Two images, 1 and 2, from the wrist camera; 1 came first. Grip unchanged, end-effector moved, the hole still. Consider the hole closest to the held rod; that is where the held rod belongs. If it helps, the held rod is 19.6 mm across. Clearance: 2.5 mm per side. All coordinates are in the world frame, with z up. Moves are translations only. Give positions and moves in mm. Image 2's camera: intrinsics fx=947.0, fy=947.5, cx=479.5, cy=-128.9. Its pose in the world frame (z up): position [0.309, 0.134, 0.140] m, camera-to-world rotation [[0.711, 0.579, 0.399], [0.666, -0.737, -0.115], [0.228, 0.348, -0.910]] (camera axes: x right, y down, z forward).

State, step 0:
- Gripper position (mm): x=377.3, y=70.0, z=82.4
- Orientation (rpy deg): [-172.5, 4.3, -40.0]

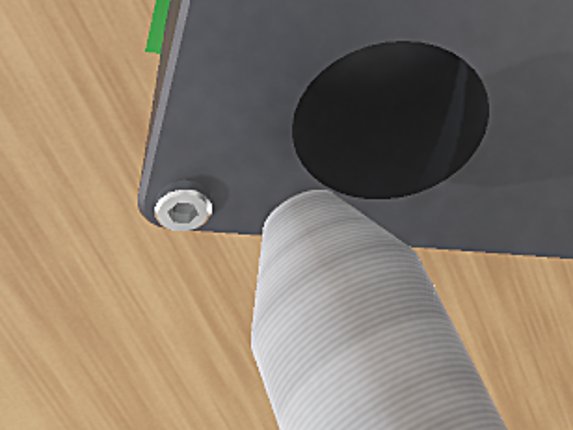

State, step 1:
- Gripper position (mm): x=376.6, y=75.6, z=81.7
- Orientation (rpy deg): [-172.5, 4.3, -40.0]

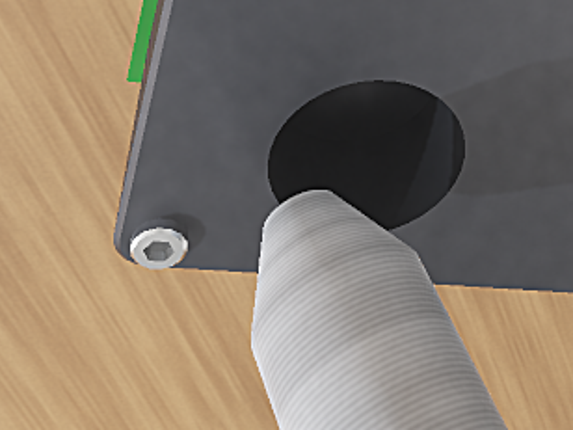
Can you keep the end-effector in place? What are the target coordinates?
x=376.6, y=75.6, z=81.7
